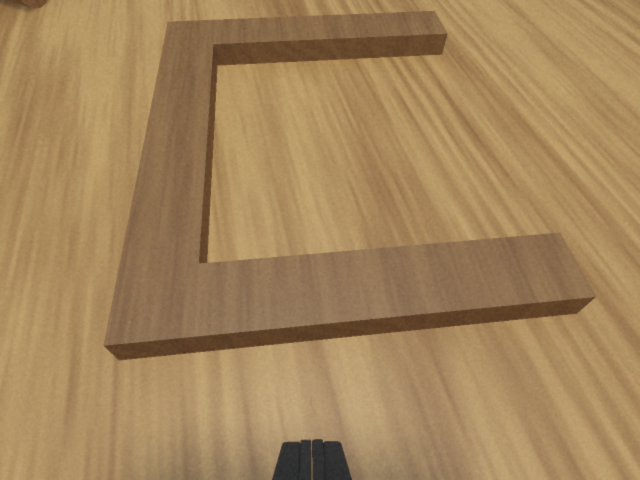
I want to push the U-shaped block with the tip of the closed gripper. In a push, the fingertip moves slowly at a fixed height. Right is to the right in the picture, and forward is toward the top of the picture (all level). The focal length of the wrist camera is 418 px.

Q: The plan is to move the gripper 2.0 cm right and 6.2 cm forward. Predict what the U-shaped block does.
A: It slides, and turns counterclockwise by about 10° (seen from above).
